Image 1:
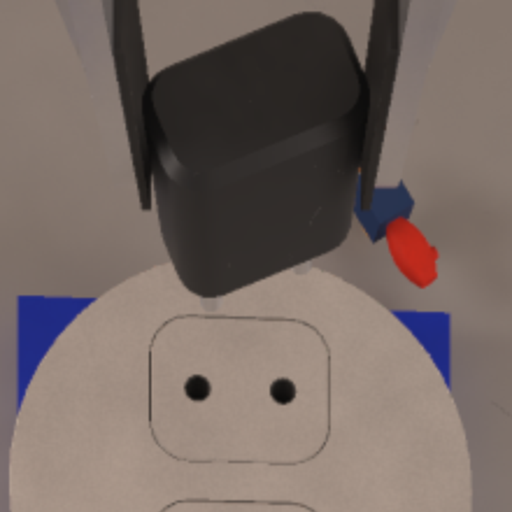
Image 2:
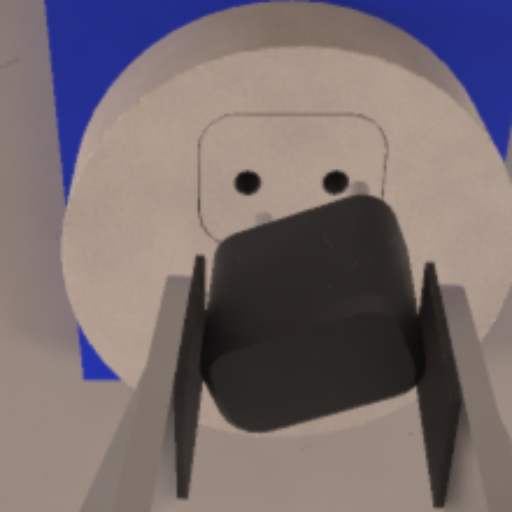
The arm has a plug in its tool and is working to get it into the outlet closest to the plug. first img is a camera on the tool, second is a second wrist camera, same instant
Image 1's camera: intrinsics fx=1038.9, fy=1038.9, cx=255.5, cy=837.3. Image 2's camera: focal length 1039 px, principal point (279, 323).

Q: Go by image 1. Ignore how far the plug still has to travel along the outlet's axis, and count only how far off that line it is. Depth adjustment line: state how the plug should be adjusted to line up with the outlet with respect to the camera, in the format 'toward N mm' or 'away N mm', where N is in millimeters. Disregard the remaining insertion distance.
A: toward 9.5 mm

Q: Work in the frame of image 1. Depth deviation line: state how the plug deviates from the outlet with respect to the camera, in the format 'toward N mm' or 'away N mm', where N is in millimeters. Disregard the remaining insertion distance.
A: away 9.5 mm

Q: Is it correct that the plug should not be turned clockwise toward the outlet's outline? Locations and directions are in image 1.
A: No

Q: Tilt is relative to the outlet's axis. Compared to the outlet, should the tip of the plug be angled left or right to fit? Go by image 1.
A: Left.

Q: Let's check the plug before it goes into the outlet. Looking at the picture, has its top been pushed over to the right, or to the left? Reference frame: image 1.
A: Left

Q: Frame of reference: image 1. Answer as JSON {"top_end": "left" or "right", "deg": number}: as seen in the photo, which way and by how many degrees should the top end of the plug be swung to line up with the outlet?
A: {"top_end": "right", "deg": 5}

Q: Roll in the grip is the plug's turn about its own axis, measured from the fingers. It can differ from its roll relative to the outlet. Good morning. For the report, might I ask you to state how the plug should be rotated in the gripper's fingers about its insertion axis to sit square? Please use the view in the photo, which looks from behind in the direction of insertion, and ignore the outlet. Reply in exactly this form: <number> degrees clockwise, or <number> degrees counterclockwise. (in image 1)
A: 22 degrees clockwise

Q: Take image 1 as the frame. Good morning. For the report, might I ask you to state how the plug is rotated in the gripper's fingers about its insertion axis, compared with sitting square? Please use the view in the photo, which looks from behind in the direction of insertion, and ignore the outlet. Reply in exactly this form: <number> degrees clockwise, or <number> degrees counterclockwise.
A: 22 degrees counterclockwise
